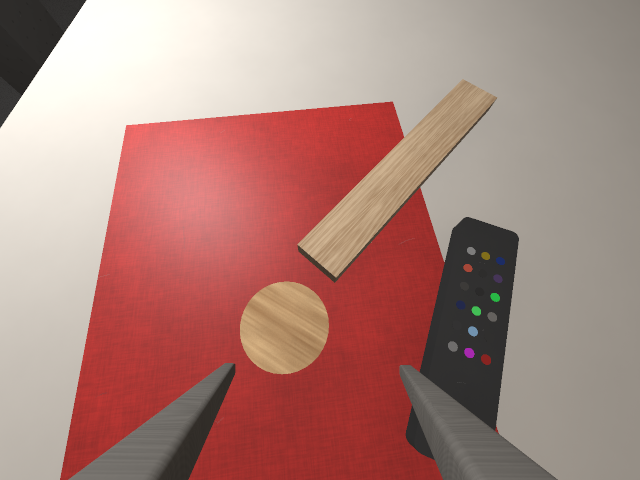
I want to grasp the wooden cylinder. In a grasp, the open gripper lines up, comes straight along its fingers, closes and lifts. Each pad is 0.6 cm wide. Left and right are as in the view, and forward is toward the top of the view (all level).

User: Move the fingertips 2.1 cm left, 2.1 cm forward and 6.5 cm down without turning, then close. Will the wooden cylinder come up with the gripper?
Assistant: Yes.
